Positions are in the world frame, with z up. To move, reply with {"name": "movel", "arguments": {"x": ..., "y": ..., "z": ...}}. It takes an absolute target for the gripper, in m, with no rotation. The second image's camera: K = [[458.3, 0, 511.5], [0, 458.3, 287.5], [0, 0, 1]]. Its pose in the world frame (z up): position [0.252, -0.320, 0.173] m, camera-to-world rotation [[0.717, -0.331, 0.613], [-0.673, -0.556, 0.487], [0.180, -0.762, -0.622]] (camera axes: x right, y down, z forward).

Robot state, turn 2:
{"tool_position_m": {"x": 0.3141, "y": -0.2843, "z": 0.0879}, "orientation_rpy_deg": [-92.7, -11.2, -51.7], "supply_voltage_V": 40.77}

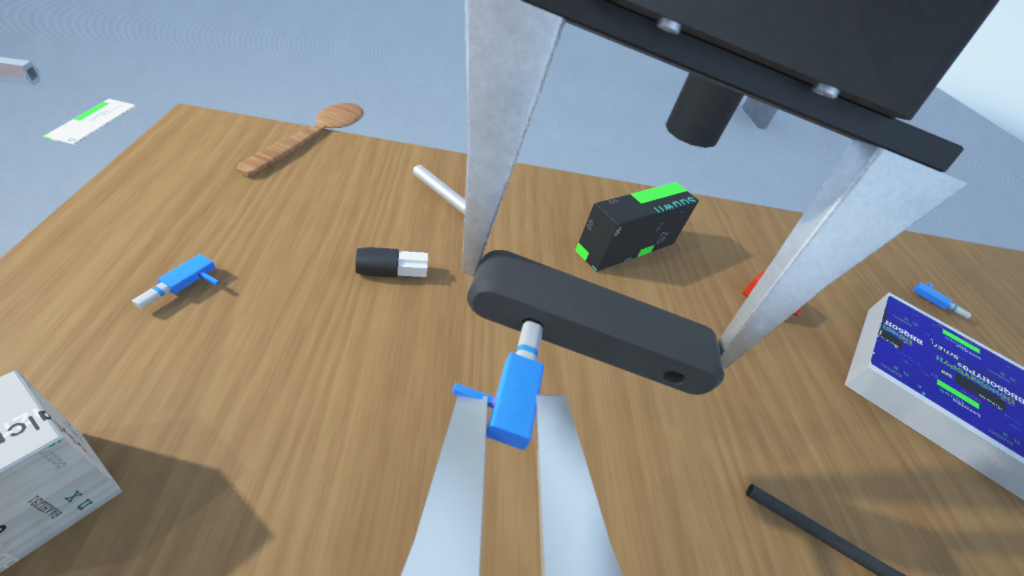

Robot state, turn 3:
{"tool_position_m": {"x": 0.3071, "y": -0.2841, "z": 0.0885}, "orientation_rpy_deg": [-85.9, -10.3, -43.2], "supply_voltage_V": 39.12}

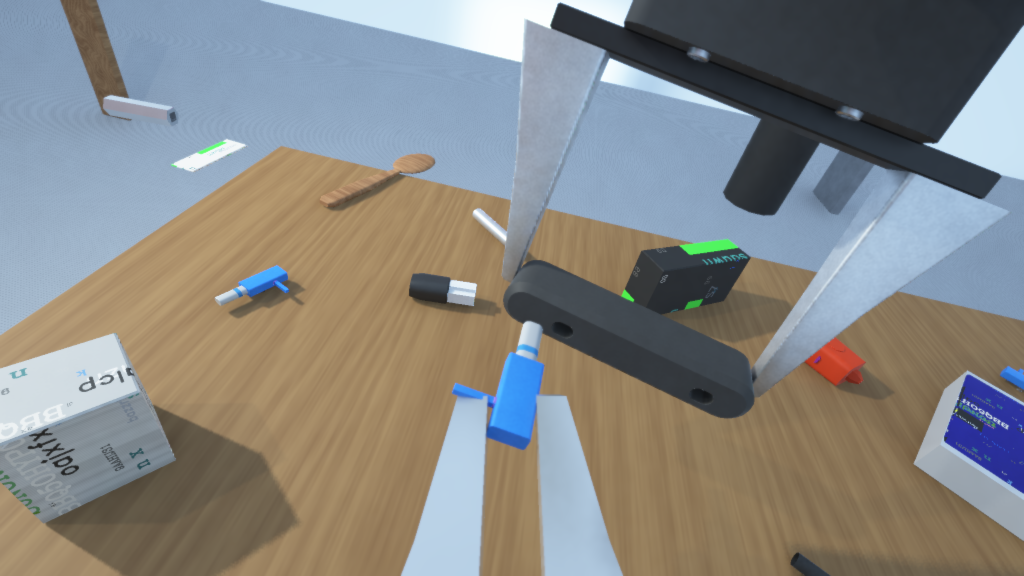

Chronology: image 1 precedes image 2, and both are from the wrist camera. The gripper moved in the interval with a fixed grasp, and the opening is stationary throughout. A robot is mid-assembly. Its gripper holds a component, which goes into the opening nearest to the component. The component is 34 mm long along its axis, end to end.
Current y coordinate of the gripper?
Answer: -0.2841
